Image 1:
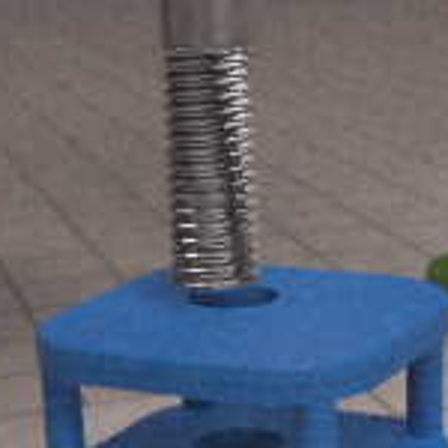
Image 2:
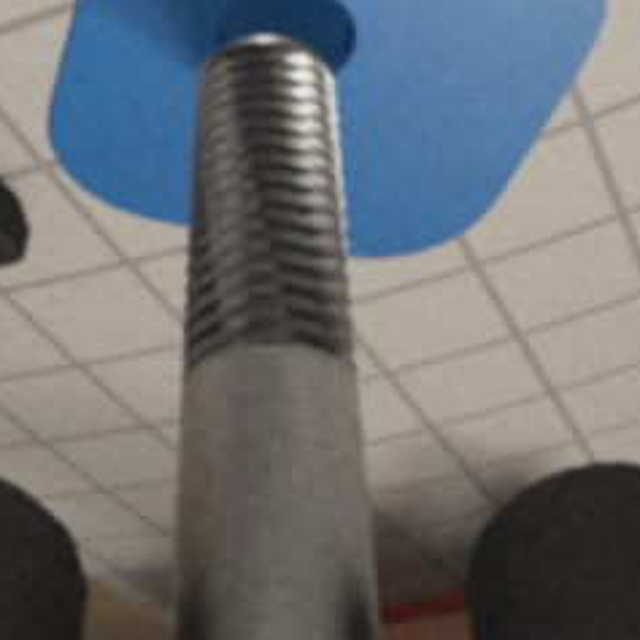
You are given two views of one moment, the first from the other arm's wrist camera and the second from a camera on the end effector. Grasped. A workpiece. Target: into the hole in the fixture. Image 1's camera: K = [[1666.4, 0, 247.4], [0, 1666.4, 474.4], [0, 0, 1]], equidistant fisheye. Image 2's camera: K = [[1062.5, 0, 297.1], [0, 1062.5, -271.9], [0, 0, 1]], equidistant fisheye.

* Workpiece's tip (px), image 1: (214, 283)
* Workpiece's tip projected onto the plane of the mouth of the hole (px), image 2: (265, 62)

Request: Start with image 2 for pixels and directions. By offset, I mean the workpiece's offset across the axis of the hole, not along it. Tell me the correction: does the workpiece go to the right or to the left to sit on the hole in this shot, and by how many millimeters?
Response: To the right, 2 millimeters

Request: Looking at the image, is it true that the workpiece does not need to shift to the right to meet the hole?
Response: No
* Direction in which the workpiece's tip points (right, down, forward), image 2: [-0.03, -0.40, 0.92]
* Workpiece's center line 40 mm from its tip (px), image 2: (272, 500)

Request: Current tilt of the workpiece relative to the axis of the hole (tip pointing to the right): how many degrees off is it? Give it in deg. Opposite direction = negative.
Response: -1
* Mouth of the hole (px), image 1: (233, 296)

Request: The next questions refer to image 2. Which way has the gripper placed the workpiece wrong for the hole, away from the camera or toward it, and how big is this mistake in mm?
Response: Away from the camera, 3 mm.
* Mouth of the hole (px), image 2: (286, 39)
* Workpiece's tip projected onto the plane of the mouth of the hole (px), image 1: (215, 301)
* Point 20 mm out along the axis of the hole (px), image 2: (290, 210)
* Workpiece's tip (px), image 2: (264, 81)
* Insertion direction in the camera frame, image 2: [-0.02, -0.40, 0.92]
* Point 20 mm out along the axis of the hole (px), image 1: (226, 149)

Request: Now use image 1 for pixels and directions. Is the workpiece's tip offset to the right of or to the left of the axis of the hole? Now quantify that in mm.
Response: Left, 2 mm
